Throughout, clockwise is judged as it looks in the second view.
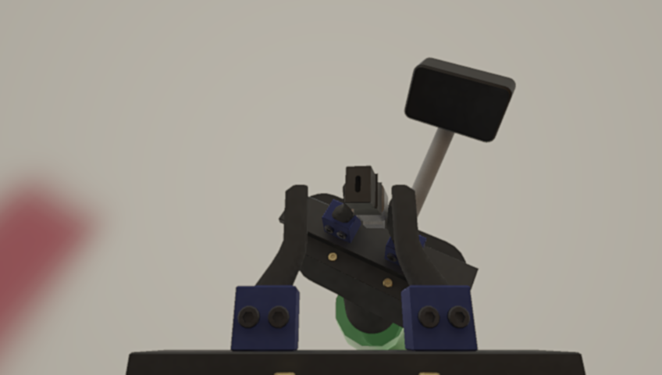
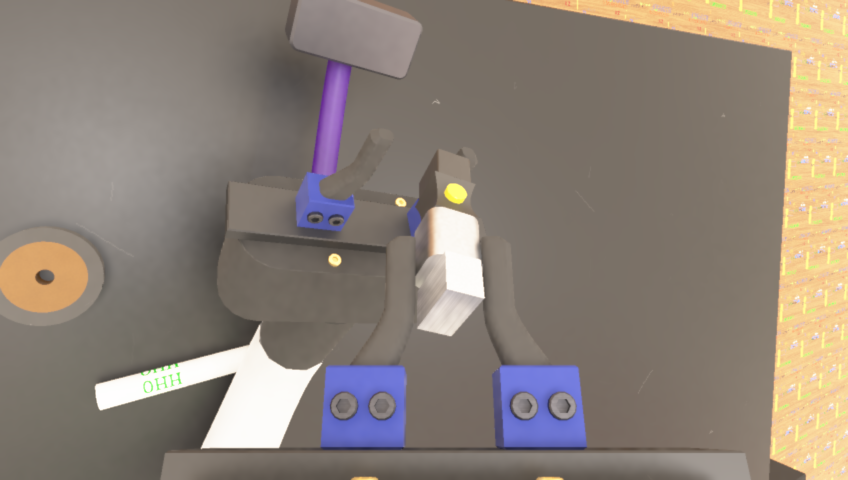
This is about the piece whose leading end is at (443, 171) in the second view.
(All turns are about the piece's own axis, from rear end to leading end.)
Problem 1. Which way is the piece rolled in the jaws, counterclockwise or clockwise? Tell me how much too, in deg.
23° clockwise
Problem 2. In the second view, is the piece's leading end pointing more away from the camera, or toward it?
away
